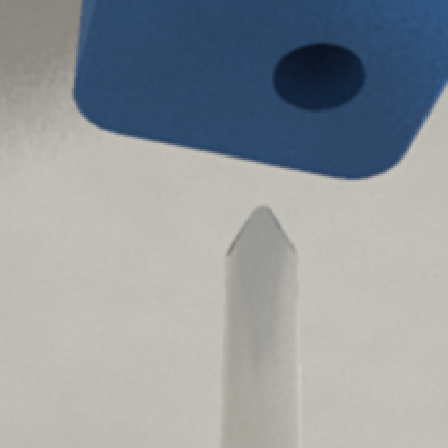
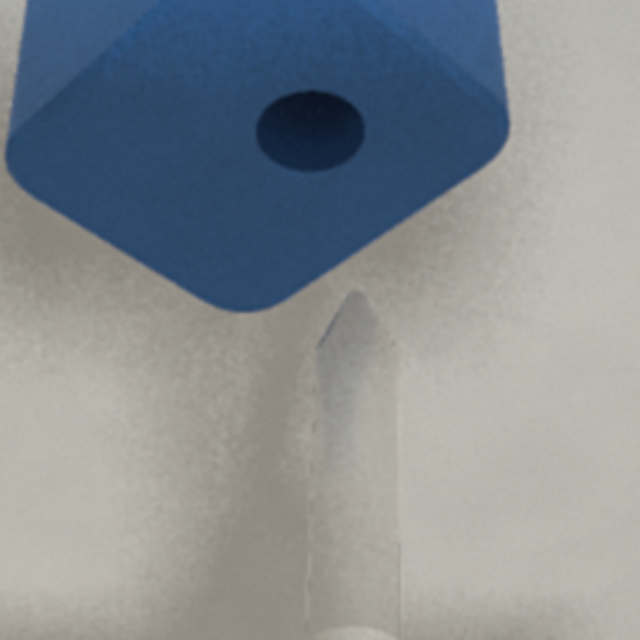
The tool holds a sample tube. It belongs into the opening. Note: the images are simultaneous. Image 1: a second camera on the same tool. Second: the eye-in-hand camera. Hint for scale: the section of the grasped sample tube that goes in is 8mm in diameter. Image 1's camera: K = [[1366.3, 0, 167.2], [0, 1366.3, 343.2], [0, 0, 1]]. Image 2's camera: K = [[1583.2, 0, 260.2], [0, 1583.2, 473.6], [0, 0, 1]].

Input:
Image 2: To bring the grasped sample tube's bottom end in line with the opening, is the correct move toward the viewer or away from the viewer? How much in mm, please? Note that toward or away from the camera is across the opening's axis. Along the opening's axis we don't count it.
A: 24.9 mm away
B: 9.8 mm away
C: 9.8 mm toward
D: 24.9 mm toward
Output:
C
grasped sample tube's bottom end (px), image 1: (262, 210)
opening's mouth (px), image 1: (319, 78)
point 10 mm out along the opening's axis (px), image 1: (321, 142)
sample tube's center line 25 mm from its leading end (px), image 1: (260, 390)
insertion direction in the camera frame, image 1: [0.03, -0.82, 0.57]
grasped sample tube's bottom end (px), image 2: (357, 297)
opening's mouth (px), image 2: (310, 132)
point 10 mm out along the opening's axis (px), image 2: (311, 208)
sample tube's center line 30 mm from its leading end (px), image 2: (354, 562)
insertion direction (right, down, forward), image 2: [0.01, -0.83, 0.56]
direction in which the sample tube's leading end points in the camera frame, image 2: [0.04, -0.83, 0.56]
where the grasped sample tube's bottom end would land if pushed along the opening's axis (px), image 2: (354, 202)
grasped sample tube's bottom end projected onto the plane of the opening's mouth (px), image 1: (261, 130)
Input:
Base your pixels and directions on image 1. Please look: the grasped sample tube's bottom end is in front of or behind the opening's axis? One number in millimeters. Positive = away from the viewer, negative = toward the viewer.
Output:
8.2
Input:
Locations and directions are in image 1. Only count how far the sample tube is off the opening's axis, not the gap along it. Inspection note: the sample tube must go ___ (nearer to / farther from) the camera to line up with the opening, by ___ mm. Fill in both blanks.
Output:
Nearer to, 8.2 mm
